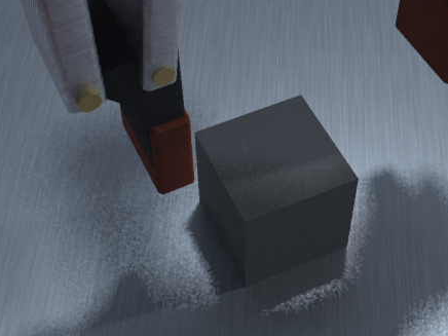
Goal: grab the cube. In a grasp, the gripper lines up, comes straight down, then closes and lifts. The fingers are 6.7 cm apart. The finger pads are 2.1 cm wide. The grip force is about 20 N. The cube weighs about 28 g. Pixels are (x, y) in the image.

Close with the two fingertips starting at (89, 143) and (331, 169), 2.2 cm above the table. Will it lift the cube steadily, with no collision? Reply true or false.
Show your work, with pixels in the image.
Way in: a finger hits the cube at (336, 183).
Answer: false
